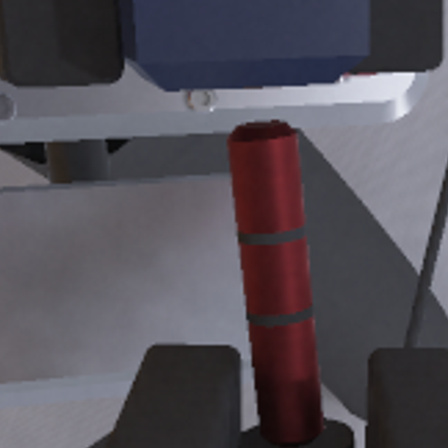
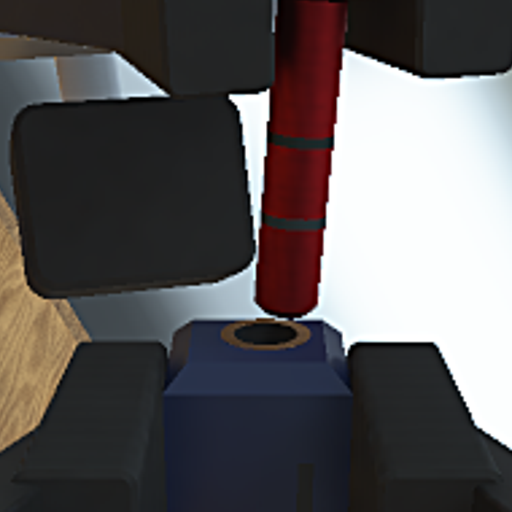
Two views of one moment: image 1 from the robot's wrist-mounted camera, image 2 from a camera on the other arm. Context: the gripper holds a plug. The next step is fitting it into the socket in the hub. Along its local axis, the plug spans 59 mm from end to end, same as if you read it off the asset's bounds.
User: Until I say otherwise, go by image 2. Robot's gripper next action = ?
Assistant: Swing the plug's tail end 4° to the left, pivoting on its tip. Shift the plug 0.0019 m to the left and 0.0040 m further from the camera. Then push it straight in.
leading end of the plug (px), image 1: x=260, y=124
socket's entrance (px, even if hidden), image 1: x=248, y=82
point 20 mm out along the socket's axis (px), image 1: x=256, y=315
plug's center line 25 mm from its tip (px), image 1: x=288, y=391
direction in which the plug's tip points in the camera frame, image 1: [-0.09, -0.92, -0.39]
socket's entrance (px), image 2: x=265, y=334
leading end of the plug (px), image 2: x=285, y=311
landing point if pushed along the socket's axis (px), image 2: x=284, y=348
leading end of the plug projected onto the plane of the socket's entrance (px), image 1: x=259, y=77

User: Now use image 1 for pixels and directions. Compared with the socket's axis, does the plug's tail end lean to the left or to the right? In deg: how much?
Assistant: right, 4°

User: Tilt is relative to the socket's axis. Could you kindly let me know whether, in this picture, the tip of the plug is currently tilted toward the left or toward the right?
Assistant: The tip is tilted toward the left.
